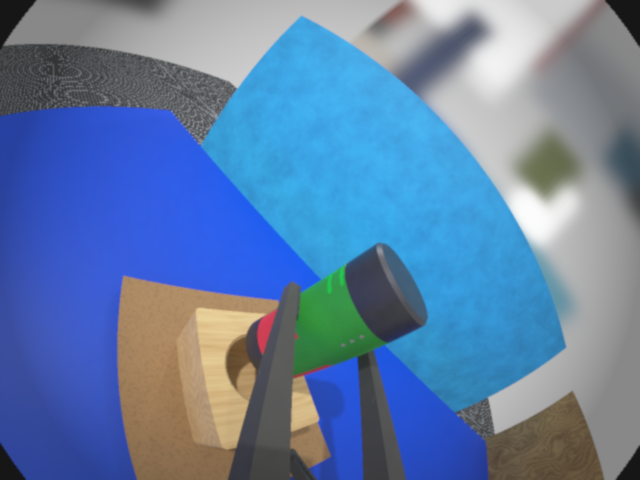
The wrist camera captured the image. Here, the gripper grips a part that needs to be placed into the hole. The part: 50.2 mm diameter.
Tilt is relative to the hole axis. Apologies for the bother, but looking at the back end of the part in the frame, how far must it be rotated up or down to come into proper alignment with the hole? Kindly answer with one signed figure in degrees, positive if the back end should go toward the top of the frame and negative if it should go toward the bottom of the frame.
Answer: +5°
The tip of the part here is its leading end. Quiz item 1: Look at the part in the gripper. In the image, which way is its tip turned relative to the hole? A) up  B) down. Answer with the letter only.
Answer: A
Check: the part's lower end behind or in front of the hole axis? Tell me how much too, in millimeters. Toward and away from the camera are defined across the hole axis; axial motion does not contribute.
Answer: 9 mm behind
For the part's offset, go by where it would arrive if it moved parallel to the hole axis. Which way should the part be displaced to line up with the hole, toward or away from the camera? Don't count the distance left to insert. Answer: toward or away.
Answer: toward
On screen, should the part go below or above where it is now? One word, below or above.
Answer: below
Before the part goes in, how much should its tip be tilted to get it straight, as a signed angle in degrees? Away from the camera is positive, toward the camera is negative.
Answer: +4°
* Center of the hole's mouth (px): (260, 368)
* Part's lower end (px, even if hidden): (272, 349)
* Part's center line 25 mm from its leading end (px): (295, 339)
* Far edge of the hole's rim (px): (284, 354)
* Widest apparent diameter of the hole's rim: 72 px
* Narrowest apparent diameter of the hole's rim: 58 px
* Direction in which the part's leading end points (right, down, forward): [-0.74, 0.54, 0.40]
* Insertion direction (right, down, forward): [-0.66, 0.61, 0.44]
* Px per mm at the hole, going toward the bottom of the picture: 1.3
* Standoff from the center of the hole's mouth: 13 mm
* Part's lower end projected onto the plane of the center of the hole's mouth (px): (264, 354)
